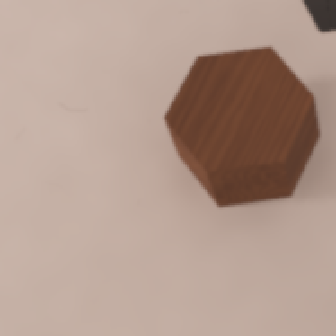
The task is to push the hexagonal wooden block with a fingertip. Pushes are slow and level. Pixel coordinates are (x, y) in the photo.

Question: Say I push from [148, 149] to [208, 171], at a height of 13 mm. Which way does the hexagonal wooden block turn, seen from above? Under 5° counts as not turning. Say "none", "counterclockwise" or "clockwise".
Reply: counterclockwise
